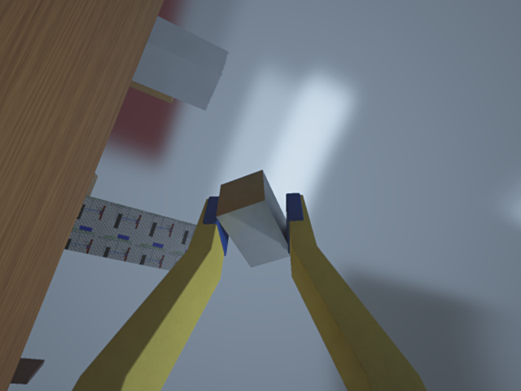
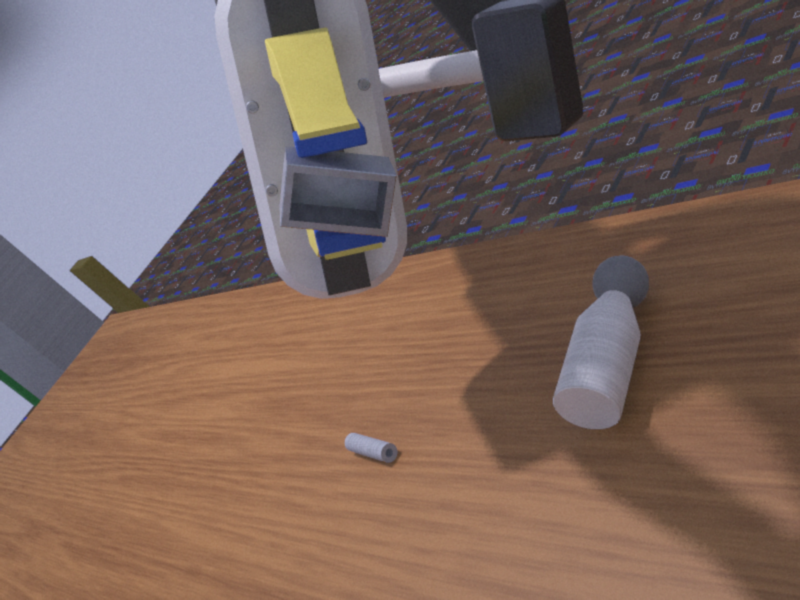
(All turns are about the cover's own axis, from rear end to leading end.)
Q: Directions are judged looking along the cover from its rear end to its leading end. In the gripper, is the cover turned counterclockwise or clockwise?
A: Counterclockwise
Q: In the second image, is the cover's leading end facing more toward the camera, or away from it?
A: Toward
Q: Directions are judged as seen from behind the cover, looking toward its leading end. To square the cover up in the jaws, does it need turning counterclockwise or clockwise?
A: Clockwise
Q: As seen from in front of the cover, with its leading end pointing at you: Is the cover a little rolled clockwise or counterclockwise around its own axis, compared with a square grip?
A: Clockwise
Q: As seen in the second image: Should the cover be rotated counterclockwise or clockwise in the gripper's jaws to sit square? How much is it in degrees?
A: 18 degrees counterclockwise
